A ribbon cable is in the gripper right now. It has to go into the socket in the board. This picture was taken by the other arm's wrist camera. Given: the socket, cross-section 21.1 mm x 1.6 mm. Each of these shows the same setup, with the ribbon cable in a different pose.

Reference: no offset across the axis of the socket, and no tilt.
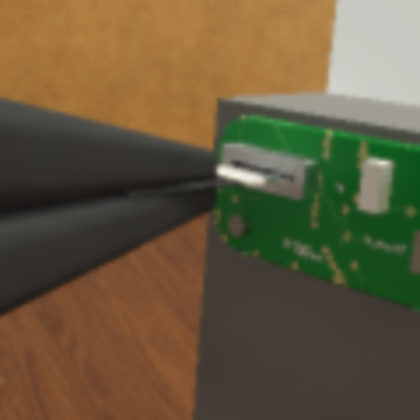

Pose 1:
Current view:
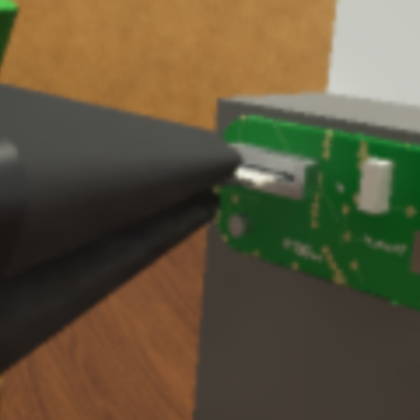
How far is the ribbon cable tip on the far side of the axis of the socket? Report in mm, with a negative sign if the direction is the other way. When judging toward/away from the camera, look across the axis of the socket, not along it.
0.3
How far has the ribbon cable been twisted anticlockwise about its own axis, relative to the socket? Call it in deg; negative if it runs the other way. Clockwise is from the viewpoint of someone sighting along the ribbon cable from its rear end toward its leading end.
0.0
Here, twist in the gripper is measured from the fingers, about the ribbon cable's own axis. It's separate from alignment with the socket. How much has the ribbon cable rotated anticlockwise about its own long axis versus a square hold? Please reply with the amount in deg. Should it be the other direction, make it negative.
26.6
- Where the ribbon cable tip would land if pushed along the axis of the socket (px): (260, 170)

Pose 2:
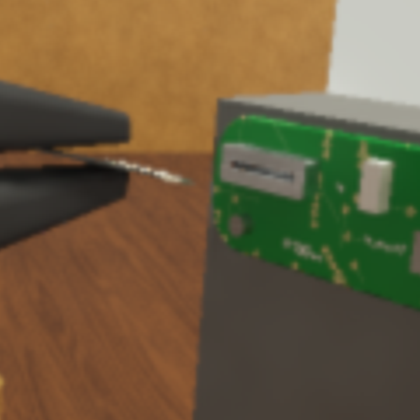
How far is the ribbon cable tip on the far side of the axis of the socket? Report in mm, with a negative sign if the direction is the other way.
1.5
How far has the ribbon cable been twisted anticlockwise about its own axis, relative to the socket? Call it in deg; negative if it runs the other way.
0.0
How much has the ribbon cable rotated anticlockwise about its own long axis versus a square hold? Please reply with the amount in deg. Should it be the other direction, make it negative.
0.0
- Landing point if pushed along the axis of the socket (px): (256, 166)

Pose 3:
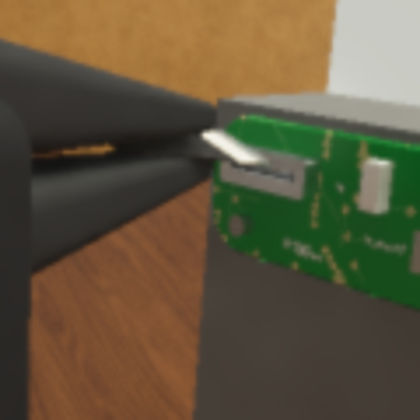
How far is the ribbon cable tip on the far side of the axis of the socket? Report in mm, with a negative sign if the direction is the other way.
-1.7
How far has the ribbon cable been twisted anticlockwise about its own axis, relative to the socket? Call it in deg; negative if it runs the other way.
-13.2
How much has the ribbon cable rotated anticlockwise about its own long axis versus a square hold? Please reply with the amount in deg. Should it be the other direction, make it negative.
-12.9
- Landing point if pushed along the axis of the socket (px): (264, 146)
